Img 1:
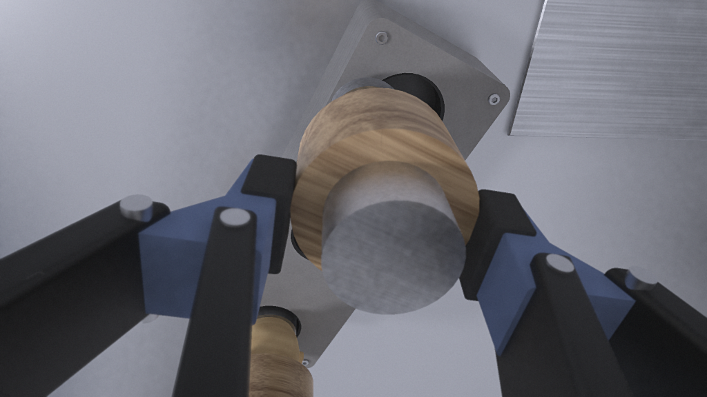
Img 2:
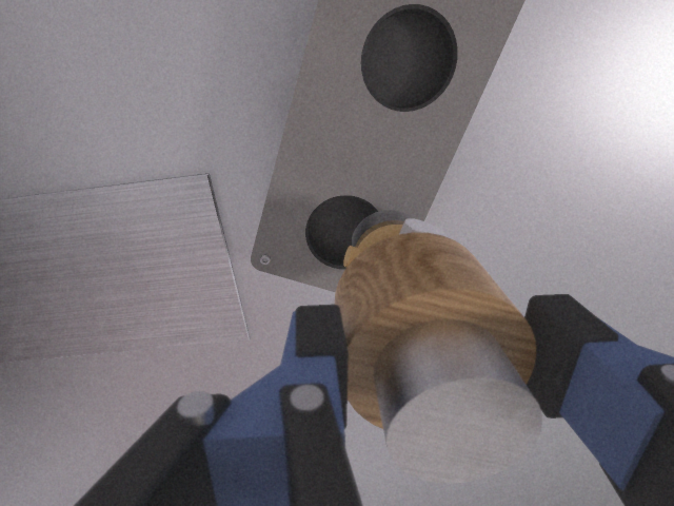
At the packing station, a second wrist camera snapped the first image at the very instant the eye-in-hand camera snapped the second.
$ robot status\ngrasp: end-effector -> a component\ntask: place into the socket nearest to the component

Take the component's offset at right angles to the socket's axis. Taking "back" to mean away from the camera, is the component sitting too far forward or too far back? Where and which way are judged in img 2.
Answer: too far back

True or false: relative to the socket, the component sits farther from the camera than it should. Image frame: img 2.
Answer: True

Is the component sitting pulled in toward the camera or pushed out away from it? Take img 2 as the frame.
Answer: Pushed out away from the camera, 4 mm.

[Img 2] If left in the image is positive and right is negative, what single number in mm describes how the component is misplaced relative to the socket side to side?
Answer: -13 mm

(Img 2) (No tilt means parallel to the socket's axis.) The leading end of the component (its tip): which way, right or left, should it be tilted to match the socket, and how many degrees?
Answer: Right, 2°

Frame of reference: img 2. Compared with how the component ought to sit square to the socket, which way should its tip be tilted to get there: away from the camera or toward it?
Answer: Away from the camera
